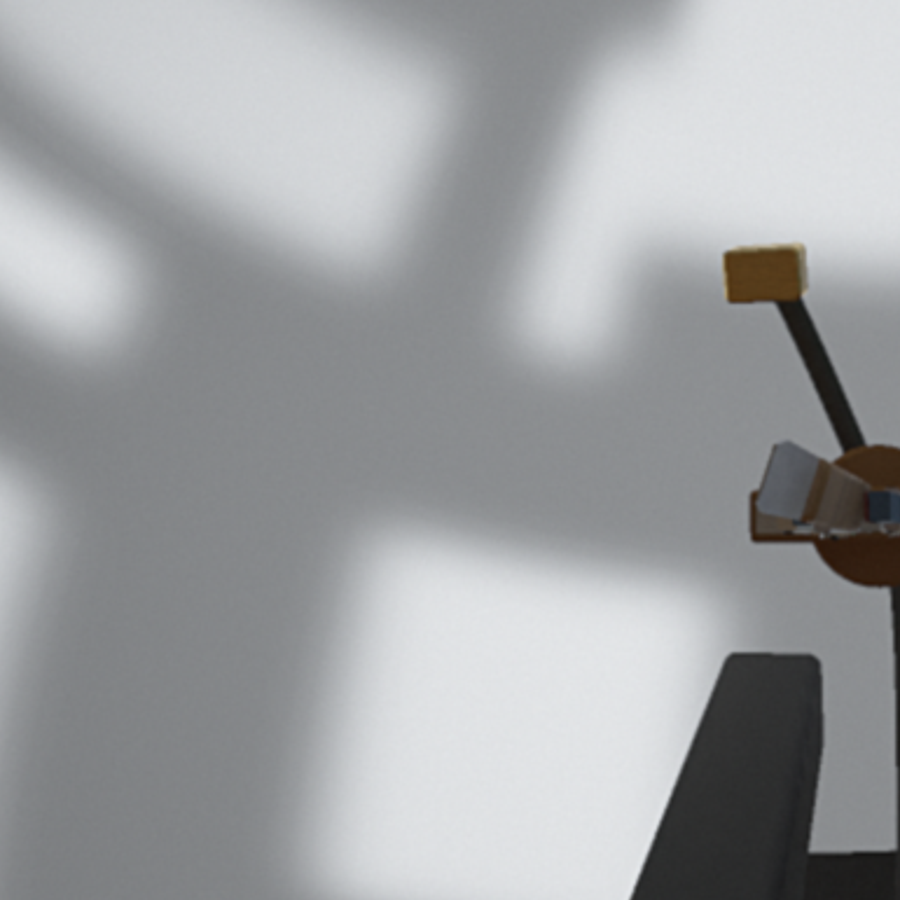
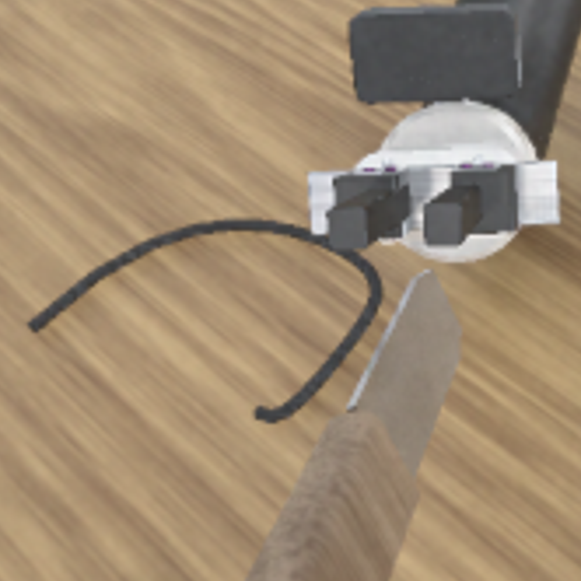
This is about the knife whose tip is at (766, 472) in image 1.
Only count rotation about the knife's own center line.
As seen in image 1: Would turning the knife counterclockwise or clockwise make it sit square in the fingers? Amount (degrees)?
Counterclockwise, 19°

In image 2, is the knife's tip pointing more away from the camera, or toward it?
Away

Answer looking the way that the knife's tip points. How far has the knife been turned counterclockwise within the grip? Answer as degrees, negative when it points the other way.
19

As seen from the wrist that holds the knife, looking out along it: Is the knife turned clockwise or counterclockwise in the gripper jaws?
Counterclockwise
